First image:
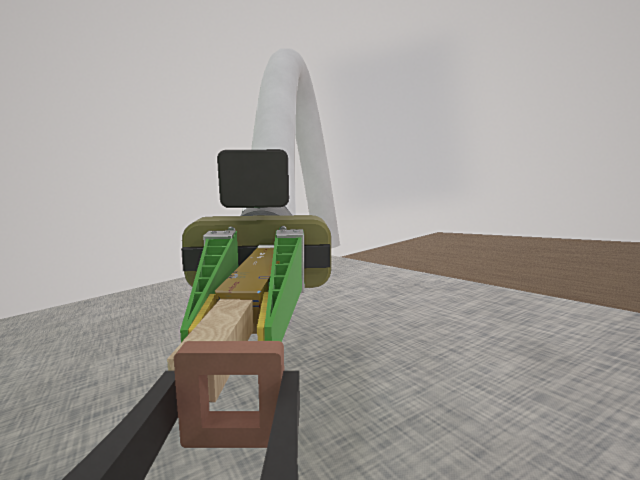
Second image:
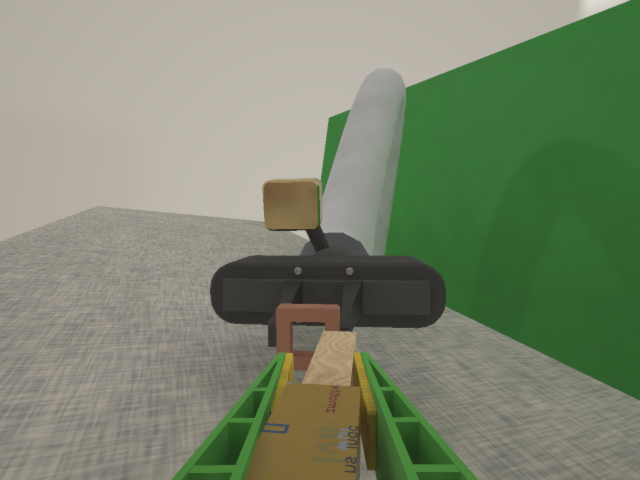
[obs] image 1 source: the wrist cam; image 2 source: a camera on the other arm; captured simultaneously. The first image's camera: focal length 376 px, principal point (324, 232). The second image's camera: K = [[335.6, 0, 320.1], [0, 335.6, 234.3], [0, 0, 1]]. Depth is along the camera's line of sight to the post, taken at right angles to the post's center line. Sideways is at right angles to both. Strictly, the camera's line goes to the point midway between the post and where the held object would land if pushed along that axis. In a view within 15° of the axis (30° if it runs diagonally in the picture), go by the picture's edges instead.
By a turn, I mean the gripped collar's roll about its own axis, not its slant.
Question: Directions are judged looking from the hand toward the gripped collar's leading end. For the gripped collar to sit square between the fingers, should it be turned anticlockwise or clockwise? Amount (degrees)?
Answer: 0°
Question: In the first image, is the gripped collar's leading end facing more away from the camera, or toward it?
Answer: away
